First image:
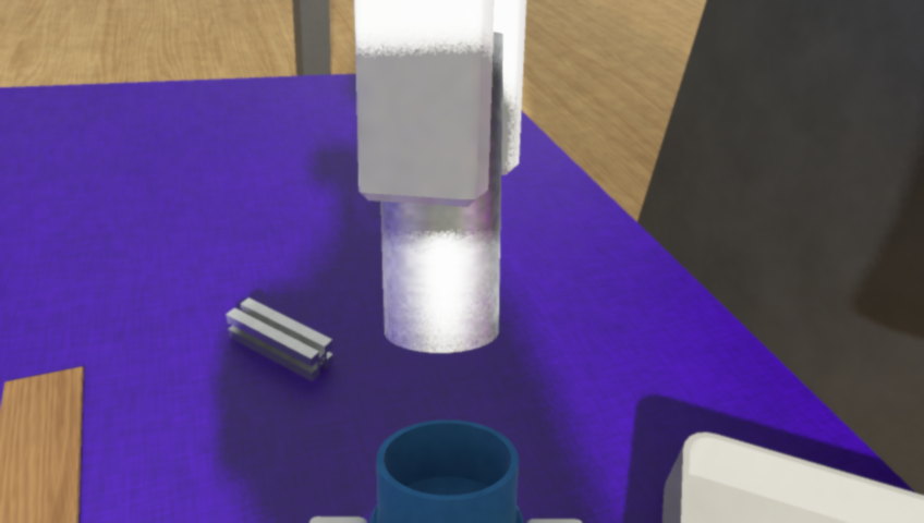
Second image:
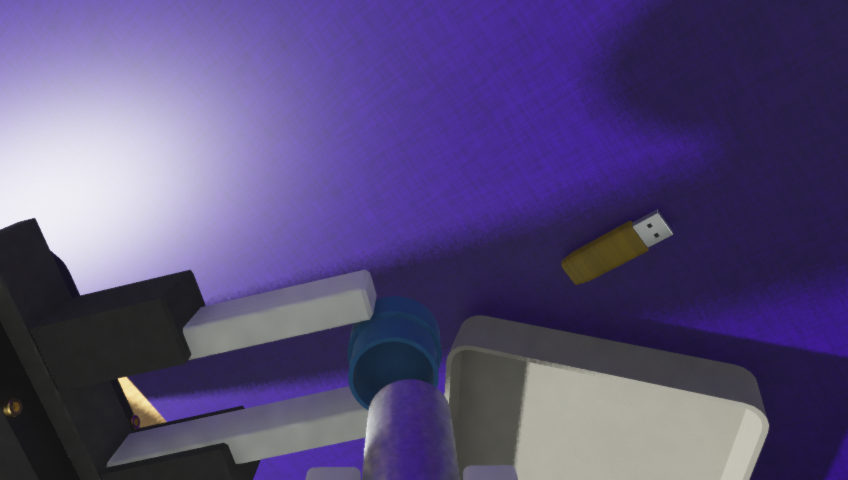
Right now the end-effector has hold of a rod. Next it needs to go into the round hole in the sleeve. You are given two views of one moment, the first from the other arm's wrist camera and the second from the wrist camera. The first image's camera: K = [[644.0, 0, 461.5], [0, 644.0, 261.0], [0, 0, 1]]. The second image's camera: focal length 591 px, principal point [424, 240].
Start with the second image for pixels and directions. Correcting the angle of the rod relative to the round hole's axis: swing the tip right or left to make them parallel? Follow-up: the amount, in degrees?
1° right

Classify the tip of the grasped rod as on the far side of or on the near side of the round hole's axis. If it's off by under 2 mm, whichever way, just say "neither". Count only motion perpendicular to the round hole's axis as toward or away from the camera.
Near side

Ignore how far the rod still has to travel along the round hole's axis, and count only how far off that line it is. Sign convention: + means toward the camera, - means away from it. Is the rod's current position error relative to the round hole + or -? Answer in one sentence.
The error is +.

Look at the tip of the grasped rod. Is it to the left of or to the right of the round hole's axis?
Right

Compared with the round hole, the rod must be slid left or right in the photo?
Left
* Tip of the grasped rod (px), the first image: [441, 330]
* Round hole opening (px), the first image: [447, 455]
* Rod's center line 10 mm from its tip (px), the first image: [441, 273]
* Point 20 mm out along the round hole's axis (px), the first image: [449, 347]
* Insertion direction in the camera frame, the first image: [-0.02, 0.96, 0.27]
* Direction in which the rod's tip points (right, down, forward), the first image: [0.00, 0.97, 0.26]
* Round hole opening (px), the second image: [393, 378]
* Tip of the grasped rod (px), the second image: [409, 416]
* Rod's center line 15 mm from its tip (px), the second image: [410, 457]
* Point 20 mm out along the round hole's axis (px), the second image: [391, 422]
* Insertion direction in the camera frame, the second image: [-0.02, -0.30, 0.95]
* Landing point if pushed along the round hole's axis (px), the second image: [409, 370]
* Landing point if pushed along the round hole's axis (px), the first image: [440, 440]

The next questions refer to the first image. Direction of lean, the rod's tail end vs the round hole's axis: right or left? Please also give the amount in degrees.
1° left

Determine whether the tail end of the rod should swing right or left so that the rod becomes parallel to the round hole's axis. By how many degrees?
1° right
